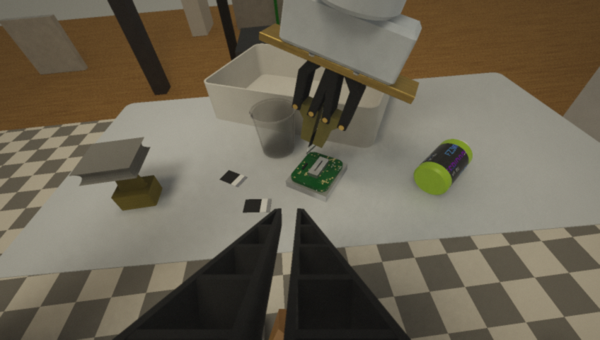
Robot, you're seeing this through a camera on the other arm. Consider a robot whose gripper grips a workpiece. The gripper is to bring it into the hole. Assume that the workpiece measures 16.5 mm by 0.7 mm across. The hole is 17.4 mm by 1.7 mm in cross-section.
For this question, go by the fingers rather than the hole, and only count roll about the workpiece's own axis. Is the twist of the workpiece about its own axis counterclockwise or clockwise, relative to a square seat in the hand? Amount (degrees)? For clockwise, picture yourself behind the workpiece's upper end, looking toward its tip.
clockwise, 11.5°
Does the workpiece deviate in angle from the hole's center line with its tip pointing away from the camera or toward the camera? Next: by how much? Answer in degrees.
away, 6.0°
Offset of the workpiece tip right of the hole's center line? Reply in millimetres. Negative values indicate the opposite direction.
-7.3
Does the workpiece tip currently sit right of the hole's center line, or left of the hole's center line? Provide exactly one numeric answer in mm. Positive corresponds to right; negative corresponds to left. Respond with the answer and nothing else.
-7.3
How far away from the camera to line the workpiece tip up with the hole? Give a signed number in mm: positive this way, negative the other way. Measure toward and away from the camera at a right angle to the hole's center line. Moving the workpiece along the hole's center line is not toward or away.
-4.5
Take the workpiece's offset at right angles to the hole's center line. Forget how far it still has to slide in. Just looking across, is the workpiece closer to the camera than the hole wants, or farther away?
farther away
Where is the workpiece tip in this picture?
(310, 150)
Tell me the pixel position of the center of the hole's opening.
(318, 165)
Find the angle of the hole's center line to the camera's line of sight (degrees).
46.6°
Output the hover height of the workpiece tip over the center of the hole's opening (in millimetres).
17.0 mm
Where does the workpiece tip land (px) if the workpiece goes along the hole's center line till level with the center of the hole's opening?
(311, 162)
